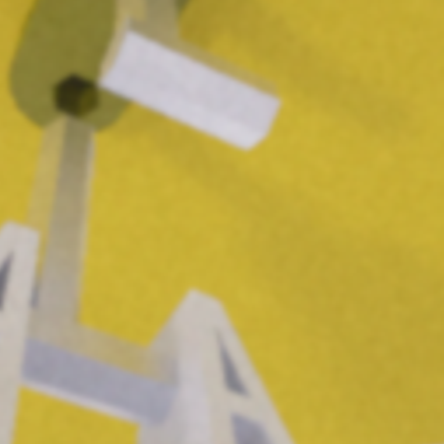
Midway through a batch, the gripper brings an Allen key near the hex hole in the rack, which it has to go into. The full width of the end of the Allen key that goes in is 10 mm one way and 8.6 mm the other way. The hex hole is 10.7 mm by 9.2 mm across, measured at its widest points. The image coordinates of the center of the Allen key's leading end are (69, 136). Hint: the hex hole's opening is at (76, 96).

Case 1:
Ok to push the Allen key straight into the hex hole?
Yes. It's lined up and straight, so guide it straight in.

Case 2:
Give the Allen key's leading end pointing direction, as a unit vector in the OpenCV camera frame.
[0.02, -0.57, 0.82]

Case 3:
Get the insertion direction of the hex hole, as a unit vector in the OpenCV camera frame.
[0.02, -0.58, 0.82]

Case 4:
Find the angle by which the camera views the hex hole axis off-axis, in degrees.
30

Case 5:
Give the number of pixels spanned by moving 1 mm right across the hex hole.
5.1

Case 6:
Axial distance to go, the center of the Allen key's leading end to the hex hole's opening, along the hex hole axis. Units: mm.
14.3 mm

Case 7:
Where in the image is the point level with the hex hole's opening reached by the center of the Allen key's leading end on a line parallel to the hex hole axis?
(75, 97)

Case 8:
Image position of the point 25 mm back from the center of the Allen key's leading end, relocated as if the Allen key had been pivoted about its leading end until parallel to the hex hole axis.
(57, 223)

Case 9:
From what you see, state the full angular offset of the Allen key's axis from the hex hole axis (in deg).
0
